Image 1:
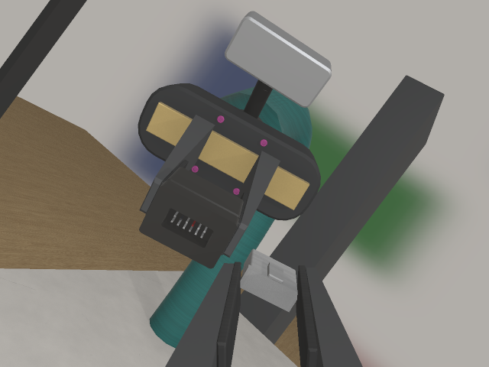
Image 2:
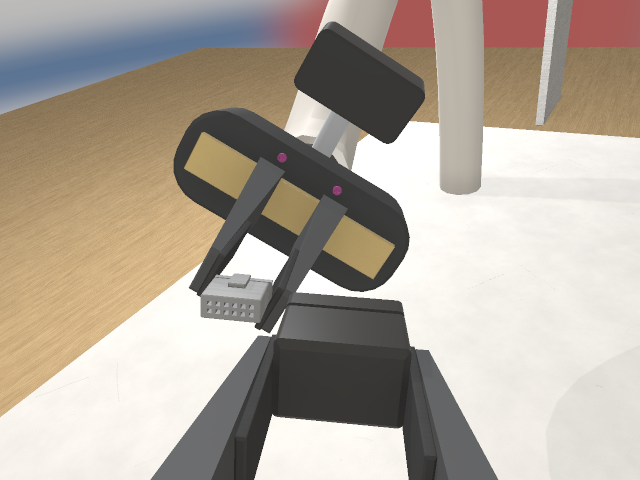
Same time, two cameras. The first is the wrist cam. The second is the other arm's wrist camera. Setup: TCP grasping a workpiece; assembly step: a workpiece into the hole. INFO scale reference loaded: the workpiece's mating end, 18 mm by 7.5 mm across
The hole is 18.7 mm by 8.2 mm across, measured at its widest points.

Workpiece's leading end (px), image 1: (269, 267)
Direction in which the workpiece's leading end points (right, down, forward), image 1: [0.08, -0.27, 0.96]
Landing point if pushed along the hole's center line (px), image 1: (269, 264)
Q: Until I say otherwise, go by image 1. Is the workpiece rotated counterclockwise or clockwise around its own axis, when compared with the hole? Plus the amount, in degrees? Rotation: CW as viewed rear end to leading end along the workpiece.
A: Counterclockwise, 1 deg
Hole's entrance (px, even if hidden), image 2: (343, 330)
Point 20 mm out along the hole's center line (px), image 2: (345, 302)
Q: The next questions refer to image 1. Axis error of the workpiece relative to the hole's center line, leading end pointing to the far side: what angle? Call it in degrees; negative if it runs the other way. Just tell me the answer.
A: 0
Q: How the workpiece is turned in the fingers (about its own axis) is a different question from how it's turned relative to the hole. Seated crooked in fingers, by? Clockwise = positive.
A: +26°
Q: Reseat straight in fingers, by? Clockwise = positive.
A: -26°
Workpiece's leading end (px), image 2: (230, 309)
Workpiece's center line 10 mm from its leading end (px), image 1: (269, 281)
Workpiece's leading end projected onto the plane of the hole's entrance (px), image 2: (228, 312)
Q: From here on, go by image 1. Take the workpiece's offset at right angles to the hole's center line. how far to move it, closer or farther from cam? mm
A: closer, 5.0 mm
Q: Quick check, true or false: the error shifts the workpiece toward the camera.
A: False
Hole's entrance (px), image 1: (187, 228)
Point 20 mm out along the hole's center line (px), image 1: (173, 252)
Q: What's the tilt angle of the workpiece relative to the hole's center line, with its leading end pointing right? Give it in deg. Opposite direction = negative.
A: 0
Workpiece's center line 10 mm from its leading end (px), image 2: (238, 295)
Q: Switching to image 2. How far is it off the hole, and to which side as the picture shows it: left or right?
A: 33.0 mm to the left
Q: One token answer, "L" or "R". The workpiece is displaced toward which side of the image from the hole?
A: L
